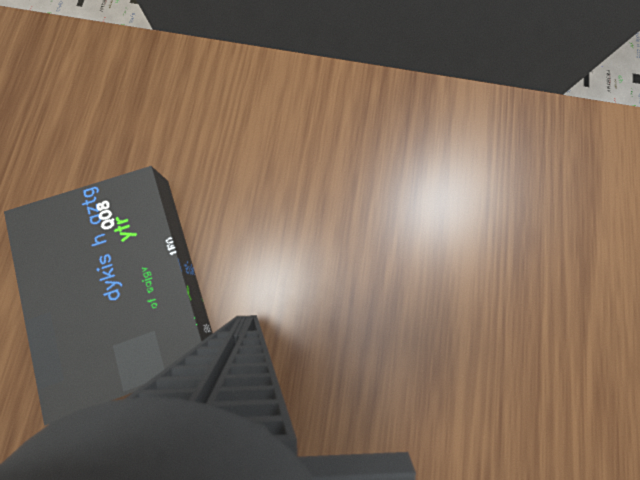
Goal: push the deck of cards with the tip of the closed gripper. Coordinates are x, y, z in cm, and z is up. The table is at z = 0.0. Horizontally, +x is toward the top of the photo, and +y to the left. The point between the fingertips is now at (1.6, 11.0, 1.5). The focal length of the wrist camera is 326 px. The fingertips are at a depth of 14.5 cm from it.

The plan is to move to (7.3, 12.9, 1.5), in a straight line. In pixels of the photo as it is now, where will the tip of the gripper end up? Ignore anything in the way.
(212, 209)

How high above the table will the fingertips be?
1.5 cm

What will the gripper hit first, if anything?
Nothing
